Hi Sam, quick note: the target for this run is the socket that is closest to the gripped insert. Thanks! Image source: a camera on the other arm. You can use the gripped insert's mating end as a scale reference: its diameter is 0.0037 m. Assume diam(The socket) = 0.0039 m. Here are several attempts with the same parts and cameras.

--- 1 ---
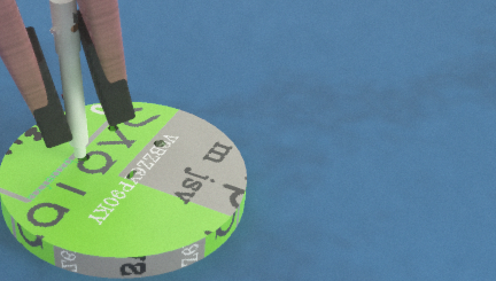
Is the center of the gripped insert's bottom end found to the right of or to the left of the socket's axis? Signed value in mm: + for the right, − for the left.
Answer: -1.0

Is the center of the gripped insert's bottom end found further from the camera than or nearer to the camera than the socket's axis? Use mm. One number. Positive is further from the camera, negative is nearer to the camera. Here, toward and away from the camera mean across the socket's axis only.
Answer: -0.5
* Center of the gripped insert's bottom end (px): (80, 154)
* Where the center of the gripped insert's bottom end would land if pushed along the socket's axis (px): (80, 158)
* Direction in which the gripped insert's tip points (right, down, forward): [0.05, 0.73, 0.69]

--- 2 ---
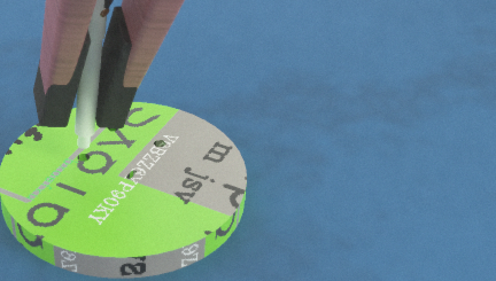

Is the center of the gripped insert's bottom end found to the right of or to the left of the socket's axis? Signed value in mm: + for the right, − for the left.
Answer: 0.2

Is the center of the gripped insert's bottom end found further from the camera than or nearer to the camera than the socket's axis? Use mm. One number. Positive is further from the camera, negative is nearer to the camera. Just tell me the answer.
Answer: -1.6
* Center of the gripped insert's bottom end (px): (83, 145)
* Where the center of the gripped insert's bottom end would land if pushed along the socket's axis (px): (84, 160)
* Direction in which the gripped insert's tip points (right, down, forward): [-0.10, 0.76, 0.65]

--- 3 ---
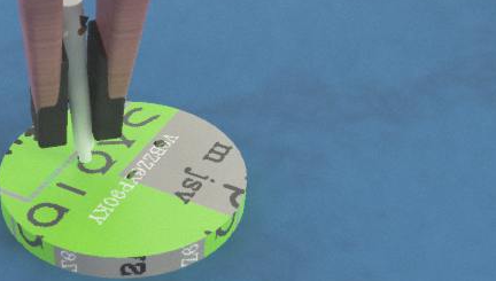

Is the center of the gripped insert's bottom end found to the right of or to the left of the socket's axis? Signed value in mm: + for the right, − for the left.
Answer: 0.5

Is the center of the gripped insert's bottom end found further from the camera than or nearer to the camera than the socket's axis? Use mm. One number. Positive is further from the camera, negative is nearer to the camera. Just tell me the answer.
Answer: -3.3
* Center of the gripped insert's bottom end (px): (85, 159)
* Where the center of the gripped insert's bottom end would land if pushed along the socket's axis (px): (85, 164)
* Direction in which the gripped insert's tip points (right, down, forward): [0.04, 0.74, 0.68]

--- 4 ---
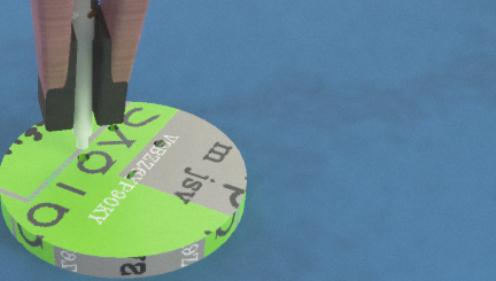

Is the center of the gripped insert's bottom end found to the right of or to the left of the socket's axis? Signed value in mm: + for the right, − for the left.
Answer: -0.2

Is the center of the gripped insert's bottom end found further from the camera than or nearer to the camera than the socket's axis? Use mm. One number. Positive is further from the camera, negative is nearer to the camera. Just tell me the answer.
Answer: 2.1
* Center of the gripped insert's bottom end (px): (82, 146)
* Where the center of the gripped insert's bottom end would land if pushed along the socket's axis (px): (82, 153)
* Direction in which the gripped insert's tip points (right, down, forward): [-0.03, 0.77, 0.64]
